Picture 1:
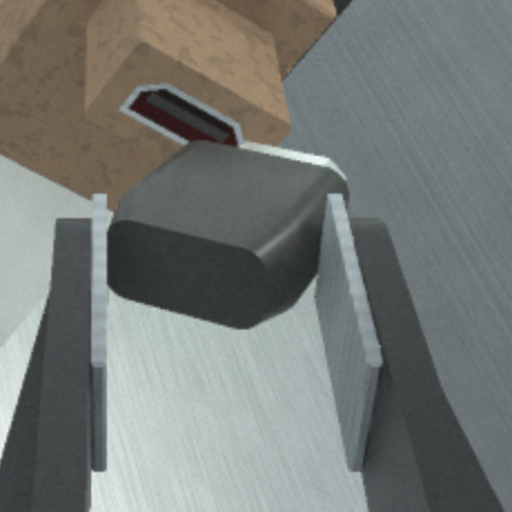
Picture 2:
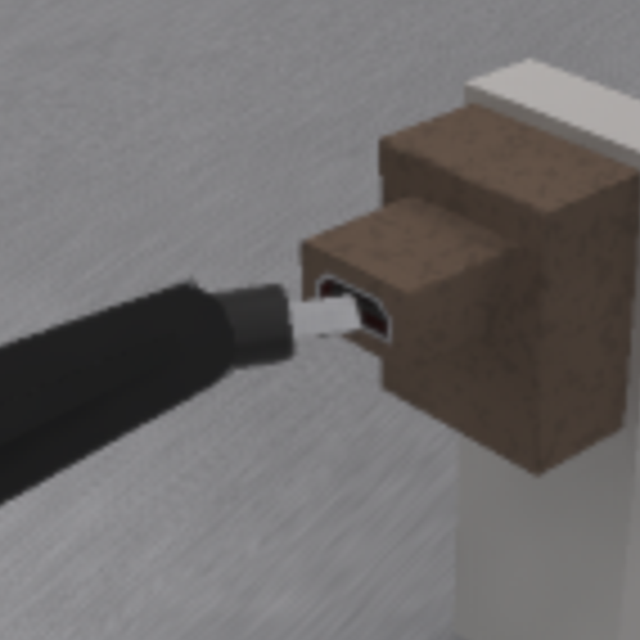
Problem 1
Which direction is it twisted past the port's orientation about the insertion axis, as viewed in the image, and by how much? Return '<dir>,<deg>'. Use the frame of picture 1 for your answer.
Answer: counterclockwise,33
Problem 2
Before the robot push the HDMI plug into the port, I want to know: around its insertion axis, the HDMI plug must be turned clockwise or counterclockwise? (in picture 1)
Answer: Clockwise
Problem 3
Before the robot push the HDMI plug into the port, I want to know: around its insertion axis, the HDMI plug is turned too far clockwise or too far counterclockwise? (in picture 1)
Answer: Too far counterclockwise
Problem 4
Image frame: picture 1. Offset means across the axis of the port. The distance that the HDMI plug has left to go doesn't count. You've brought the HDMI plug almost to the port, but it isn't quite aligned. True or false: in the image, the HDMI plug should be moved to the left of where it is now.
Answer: True
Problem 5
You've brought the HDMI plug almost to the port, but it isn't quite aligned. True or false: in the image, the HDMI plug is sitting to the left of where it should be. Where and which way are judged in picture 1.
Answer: False
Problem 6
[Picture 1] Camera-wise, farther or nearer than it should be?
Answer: Farther
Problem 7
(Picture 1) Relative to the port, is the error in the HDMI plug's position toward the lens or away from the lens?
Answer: Away from the lens
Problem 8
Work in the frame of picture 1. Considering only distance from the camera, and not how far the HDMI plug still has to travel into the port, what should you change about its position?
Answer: Move it closer to the camera
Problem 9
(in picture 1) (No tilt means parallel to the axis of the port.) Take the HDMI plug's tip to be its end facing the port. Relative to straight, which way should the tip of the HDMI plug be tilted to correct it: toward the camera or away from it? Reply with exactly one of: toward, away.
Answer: toward
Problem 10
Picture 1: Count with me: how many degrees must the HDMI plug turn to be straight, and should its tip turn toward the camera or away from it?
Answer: 20 degrees, toward the camera.
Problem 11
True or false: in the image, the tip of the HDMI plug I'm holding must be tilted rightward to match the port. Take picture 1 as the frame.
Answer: False
